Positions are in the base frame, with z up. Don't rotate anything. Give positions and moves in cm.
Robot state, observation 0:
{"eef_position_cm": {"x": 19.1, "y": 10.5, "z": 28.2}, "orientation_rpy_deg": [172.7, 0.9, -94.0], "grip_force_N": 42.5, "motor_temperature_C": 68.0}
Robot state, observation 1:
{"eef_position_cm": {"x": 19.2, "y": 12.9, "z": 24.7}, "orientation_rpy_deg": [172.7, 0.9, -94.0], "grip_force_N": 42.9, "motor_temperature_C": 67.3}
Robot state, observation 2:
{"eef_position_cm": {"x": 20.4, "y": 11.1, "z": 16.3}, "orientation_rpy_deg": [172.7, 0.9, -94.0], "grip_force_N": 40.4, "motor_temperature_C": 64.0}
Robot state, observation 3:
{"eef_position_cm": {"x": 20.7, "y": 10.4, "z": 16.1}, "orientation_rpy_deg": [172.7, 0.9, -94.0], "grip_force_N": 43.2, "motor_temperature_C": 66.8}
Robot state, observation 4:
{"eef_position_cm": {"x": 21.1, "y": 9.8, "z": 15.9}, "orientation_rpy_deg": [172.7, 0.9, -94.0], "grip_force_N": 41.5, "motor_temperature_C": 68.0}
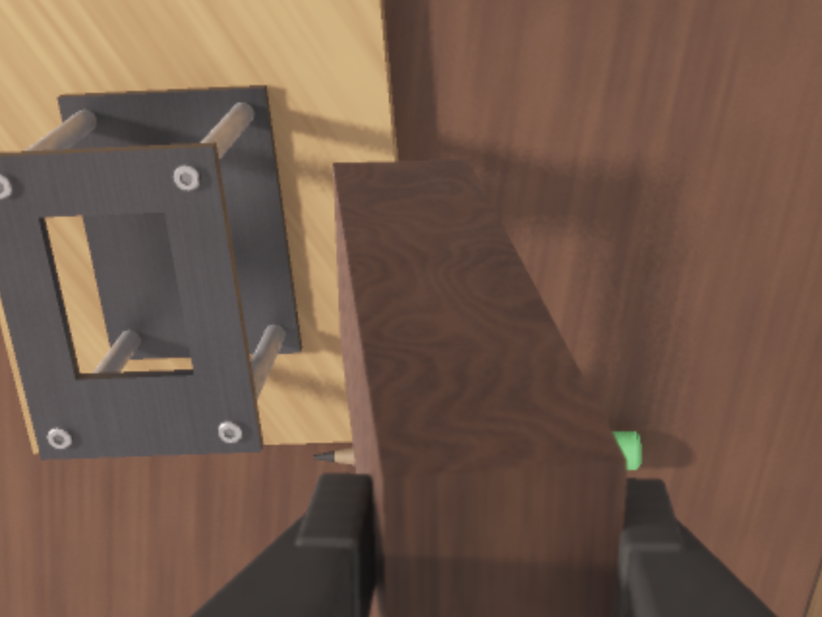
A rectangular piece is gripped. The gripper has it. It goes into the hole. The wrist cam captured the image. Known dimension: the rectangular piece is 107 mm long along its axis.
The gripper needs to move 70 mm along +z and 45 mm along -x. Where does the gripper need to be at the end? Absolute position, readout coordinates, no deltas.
{"x": 16.6, "y": 9.8, "z": 22.9}
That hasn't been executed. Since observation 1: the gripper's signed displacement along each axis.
{"x": 1.9, "y": -3.1, "z": -8.8}
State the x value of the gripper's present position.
21.1
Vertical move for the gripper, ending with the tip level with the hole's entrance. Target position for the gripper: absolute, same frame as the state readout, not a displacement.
{"x": 21.1, "y": 9.8, "z": 14.9}
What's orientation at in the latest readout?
[172.7, 0.9, -94.0]
